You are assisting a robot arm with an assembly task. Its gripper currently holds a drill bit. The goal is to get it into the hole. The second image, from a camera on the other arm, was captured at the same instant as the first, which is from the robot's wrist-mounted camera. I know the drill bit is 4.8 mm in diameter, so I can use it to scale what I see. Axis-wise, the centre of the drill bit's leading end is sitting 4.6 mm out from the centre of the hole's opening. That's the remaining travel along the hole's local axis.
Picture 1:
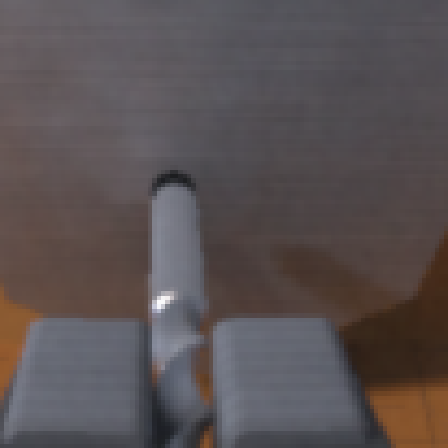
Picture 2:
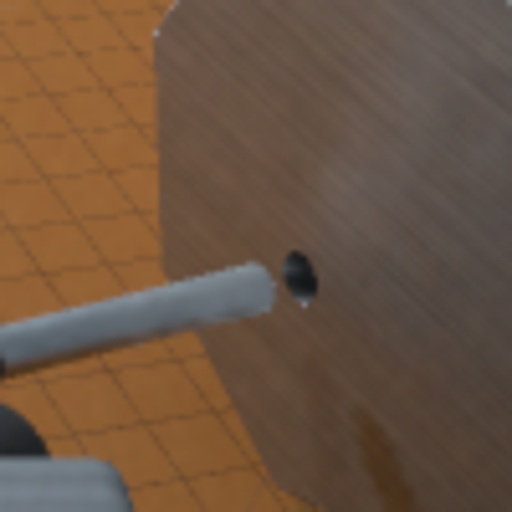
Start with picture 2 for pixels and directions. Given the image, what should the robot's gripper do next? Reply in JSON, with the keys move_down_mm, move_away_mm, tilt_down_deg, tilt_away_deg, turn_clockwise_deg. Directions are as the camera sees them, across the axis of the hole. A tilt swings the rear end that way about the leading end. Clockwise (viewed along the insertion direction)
{"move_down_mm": 0.0, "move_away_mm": 0.0, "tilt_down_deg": 0, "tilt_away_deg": 0, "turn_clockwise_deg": 0}

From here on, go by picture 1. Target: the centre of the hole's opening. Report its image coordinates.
(173, 191)

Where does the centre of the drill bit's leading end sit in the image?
(174, 204)

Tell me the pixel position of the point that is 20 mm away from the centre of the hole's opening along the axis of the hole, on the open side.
(176, 253)

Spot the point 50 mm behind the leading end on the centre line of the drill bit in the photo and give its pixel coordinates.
(183, 428)

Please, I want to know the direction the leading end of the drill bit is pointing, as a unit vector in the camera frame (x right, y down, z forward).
[0.00, -0.19, 0.98]

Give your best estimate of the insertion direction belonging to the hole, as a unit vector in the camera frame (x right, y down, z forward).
[0.00, -0.19, 0.98]

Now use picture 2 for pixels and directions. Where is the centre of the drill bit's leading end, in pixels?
(262, 286)

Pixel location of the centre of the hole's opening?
(299, 277)

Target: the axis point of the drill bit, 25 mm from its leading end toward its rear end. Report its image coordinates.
(45, 342)

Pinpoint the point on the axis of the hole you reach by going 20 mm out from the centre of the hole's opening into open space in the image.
(131, 319)

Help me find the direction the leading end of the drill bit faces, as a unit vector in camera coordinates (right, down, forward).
[0.89, -0.14, 0.44]

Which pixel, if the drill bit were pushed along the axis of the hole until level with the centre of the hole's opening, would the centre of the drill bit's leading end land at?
(299, 277)

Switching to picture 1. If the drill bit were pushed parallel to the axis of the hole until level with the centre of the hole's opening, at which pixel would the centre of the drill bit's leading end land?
(173, 191)
